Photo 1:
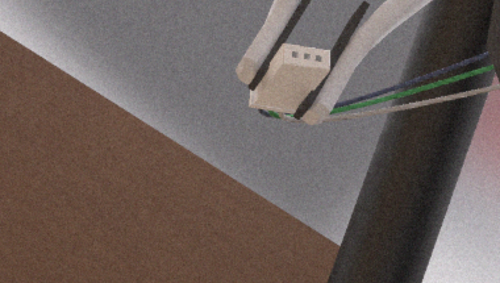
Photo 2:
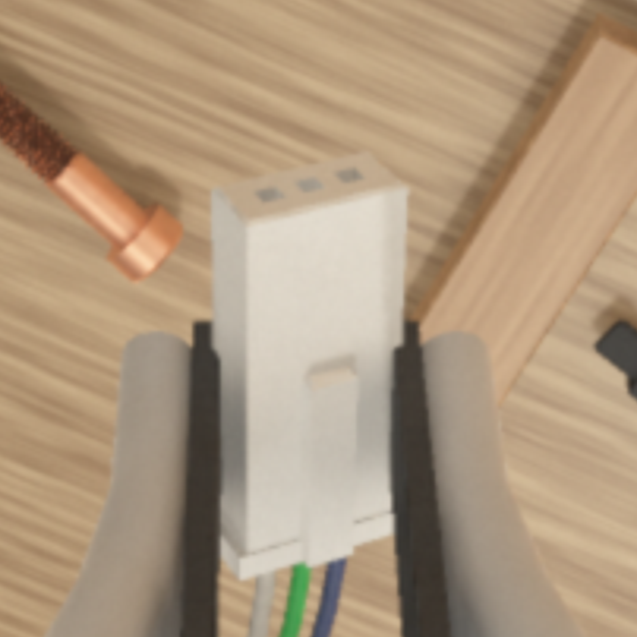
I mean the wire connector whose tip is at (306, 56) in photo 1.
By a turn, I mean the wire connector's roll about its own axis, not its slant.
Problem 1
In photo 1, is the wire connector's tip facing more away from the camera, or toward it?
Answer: Toward
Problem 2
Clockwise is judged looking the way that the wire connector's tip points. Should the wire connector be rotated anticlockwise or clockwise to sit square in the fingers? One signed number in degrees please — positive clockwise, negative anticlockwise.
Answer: -26
